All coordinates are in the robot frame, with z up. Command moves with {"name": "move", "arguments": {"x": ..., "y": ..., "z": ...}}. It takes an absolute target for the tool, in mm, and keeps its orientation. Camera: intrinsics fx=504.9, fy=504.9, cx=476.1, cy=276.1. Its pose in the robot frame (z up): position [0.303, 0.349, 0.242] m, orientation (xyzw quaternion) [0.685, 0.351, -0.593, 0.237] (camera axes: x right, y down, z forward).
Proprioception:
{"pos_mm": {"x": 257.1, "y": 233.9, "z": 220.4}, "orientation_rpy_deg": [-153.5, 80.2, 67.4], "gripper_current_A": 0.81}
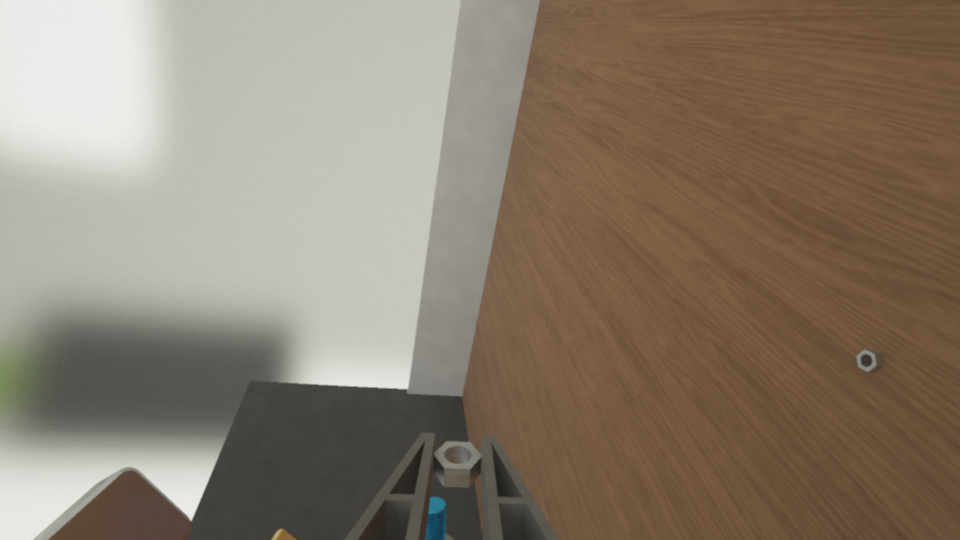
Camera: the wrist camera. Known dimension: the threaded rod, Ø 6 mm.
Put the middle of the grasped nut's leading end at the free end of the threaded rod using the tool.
{"name": "move", "arguments": {"x": 261.6, "y": 226.0, "z": 224.6}}
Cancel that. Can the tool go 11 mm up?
{"name": "move", "arguments": {"x": 257.1, "y": 233.9, "z": 231.4}}
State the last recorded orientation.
[-153.5, 80.2, 67.4]
